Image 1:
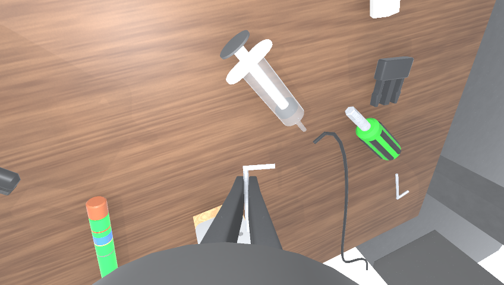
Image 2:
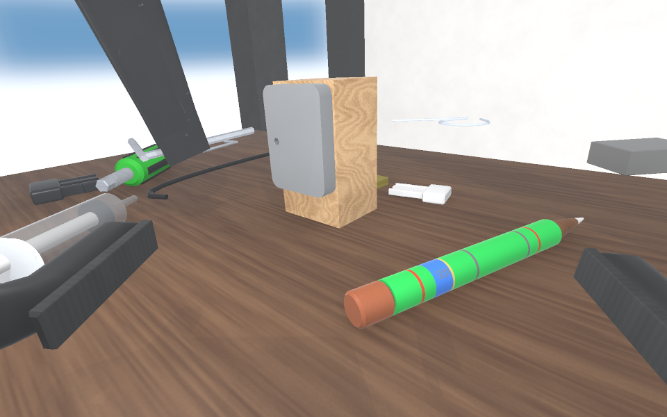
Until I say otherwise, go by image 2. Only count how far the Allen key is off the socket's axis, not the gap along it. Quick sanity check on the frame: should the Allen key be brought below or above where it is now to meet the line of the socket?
Below

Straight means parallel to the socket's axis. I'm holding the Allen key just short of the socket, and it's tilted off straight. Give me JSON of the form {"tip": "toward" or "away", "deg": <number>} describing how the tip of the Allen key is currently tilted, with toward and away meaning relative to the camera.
{"tip": "toward", "deg": 12}

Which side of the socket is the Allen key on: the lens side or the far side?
the far side

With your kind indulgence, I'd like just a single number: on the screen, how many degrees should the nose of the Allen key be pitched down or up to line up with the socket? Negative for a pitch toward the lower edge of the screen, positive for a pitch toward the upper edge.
-3°

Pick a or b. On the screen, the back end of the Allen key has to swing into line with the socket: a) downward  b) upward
b

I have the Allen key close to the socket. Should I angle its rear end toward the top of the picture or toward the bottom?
Top
